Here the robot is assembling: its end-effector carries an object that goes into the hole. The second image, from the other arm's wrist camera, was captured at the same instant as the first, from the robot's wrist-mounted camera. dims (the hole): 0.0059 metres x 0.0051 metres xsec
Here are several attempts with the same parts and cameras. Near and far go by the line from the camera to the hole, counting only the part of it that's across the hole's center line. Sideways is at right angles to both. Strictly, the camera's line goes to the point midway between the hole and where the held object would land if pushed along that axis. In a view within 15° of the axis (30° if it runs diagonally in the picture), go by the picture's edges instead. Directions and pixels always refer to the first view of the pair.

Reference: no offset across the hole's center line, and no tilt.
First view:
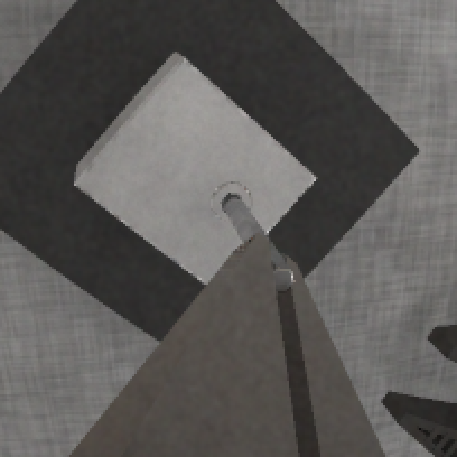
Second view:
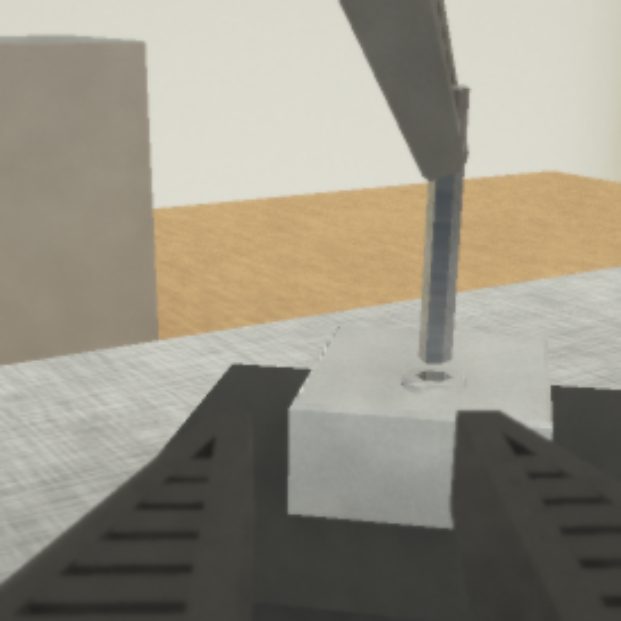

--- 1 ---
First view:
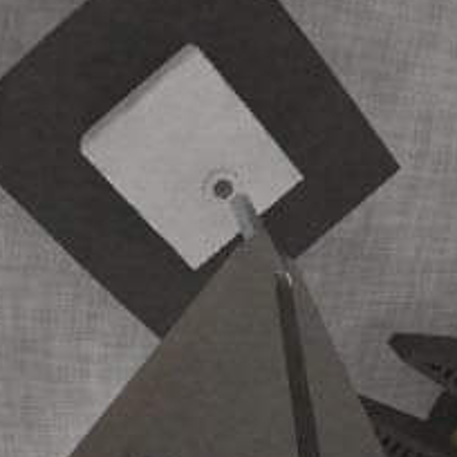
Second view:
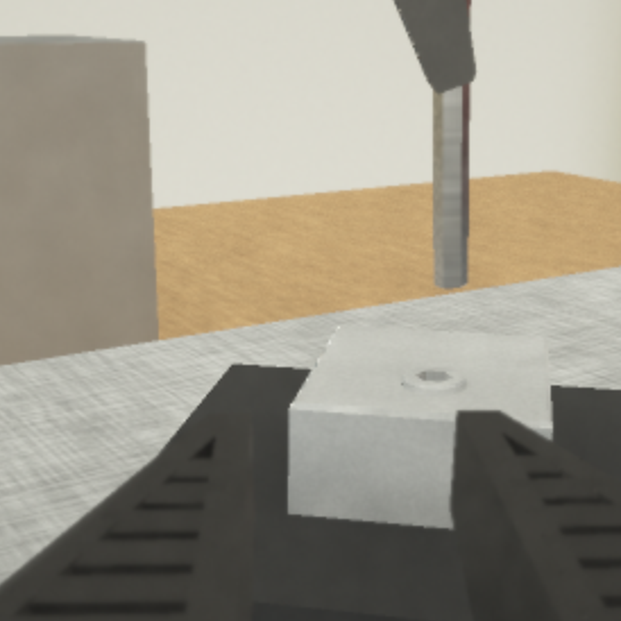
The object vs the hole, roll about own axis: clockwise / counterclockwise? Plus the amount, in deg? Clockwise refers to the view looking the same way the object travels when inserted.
8° counterclockwise

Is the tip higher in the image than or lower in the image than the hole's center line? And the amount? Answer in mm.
1 mm higher
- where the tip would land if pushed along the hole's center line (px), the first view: (228, 184)
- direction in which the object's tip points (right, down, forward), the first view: [-0.20, -0.33, 0.92]

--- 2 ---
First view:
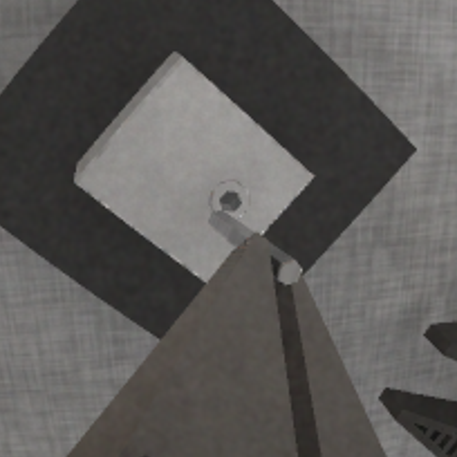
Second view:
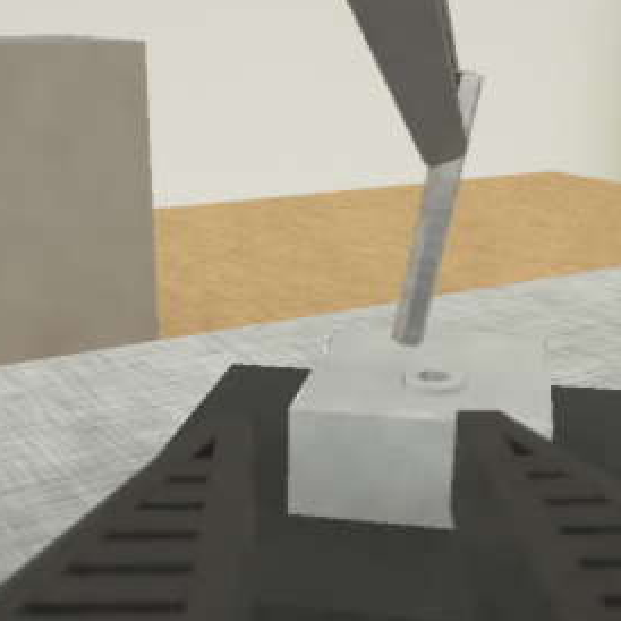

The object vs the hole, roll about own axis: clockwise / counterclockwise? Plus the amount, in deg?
19° counterclockwise

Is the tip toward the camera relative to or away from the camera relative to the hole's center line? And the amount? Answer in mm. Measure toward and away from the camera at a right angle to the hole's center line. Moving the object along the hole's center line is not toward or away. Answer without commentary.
0 mm
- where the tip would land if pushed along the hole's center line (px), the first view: (214, 212)
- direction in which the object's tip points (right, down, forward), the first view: [-0.38, -0.18, 0.91]
